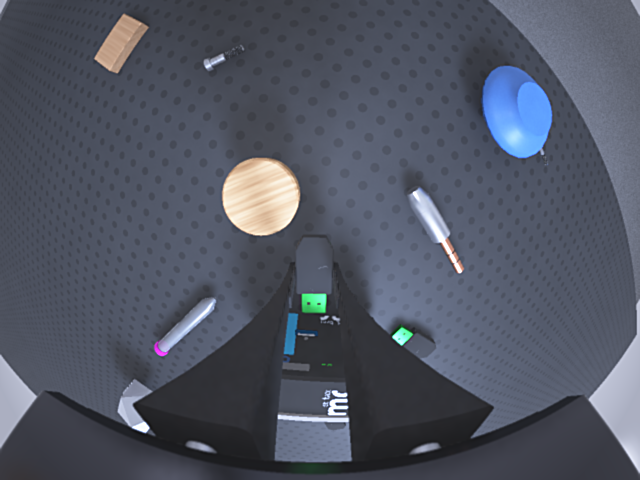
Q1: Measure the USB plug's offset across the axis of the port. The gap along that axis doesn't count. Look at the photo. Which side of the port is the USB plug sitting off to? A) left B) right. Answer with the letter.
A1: B
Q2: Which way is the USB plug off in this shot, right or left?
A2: It's off to the right.
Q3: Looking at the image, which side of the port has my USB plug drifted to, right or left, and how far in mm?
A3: Right, 2.9 mm
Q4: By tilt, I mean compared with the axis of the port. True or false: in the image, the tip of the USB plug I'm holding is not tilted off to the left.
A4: True
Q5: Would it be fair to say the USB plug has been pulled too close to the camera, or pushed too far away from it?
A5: pulled
